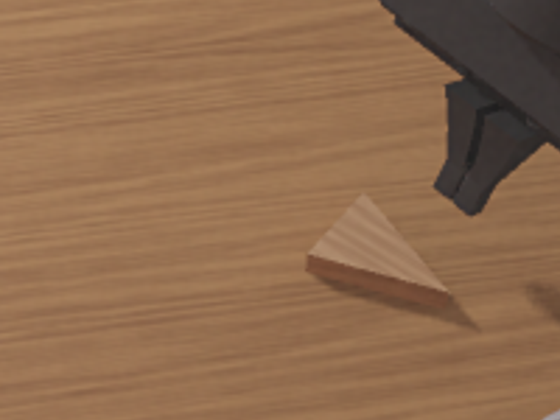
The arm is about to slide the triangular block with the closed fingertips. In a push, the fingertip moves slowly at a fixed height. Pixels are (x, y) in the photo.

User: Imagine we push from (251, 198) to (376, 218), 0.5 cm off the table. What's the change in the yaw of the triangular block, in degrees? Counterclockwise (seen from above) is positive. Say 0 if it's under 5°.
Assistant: -40
